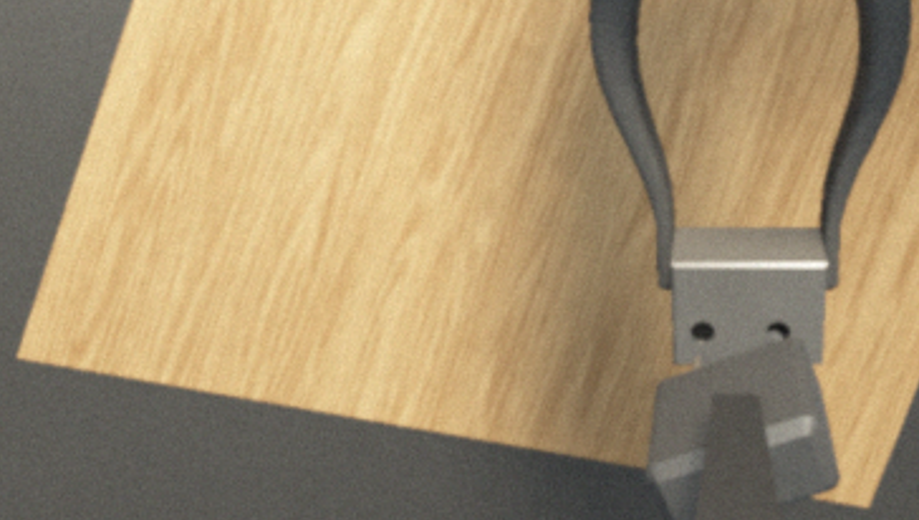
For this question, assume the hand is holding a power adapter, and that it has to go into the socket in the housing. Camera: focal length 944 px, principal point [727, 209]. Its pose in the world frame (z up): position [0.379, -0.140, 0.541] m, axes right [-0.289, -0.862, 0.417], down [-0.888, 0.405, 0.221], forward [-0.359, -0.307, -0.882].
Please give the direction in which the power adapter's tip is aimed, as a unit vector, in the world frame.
[-0.06, -0.41, -0.91]
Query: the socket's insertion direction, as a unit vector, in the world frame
[0.00, -0.44, -0.90]
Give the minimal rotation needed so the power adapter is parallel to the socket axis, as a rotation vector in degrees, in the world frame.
[-2, -3, 1]
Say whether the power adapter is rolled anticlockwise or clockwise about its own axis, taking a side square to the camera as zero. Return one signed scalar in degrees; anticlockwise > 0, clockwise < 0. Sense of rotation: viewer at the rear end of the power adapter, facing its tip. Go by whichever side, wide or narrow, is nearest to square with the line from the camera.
17
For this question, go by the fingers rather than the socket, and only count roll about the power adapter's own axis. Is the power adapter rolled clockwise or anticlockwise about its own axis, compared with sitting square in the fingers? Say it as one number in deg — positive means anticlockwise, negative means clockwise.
20
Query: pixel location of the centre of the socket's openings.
[740, 332]
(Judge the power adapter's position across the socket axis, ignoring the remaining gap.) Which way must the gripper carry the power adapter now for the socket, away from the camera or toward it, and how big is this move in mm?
Toward the camera, 2.4 mm.
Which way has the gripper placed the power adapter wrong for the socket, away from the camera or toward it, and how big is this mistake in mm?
Away from the camera, 2.4 mm.
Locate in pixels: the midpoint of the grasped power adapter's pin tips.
[737, 349]
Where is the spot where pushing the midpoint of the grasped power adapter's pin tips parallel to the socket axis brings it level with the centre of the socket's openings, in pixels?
[736, 340]
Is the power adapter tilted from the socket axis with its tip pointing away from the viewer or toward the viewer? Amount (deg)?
Away, 4 degrees
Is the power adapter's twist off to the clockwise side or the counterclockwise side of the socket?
counterclockwise
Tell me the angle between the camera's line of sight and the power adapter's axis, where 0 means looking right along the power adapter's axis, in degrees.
27 degrees
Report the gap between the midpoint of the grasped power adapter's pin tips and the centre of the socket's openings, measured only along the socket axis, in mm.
4.4 mm
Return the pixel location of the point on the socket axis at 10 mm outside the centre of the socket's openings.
[740, 353]
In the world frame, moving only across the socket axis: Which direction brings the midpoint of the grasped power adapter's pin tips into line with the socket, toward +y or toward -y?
-y
